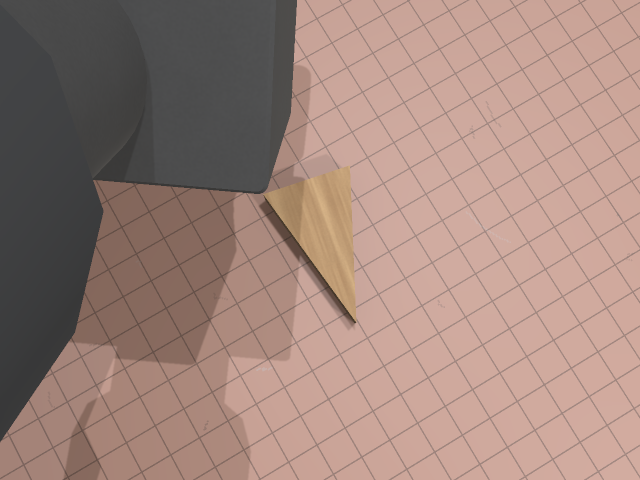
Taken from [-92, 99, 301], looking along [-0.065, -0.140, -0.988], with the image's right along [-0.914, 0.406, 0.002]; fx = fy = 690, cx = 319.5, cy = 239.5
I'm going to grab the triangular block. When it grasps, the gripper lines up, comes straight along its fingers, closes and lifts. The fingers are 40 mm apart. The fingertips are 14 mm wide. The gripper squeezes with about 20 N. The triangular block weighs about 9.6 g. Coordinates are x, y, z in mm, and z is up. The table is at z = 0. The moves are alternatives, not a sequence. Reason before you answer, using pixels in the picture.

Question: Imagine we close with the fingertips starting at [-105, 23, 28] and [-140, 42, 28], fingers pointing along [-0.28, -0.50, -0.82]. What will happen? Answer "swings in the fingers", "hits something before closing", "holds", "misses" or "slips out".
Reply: Open fingertips: [273, 162] and [371, 170]
Their height above the table: 28 mm
Way in: clear.
Between the pads: nothing. They close 14 mm short of it.
Answer: misses

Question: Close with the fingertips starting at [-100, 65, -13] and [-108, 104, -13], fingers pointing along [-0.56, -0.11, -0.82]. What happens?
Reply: Open fingertips: [304, 273] and [355, 345]
Their height above the table: -13 mm
Way in: a finger hits the table at [259, 273].
Answer: A finger hits the table on the way in.

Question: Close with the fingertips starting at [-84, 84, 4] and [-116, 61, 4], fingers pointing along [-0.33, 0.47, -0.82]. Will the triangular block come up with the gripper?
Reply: Open fingertips: [287, 324] and [334, 244]
Their height above the table: 4 mm
Way in: a finger hits the triangular block at [308, 221].
Answer: No.

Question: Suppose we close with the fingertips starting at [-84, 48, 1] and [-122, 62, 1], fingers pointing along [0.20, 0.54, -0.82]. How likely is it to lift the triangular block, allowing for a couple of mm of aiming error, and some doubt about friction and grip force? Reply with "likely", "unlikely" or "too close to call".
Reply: Open fingertips: [255, 248] and [346, 243]
Their height above the table: 1 mm
Way in: a finger hits the triangular block at [351, 199].
Answer: unlikely
